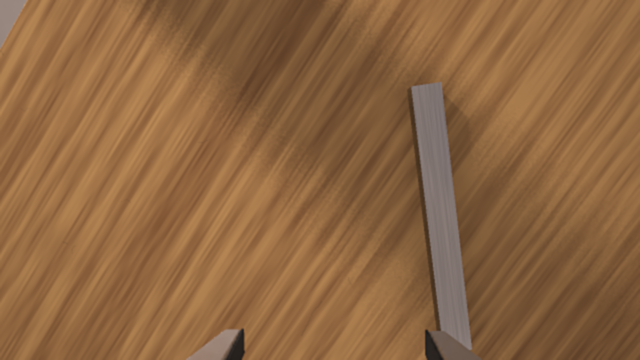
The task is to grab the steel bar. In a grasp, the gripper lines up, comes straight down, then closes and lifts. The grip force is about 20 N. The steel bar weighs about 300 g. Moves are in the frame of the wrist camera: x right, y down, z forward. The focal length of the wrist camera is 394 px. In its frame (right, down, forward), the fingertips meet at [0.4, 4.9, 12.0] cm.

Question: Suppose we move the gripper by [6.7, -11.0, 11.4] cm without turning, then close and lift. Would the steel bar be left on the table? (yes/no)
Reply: yes

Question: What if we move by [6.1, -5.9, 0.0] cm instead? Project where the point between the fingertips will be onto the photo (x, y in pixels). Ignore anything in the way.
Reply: [535, 148]

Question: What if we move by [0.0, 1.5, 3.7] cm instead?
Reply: [330, 341]

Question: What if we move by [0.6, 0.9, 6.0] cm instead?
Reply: [343, 308]

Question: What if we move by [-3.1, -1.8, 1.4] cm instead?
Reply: [242, 271]

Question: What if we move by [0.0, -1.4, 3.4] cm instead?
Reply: [330, 269]

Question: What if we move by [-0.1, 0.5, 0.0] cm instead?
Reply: [329, 358]
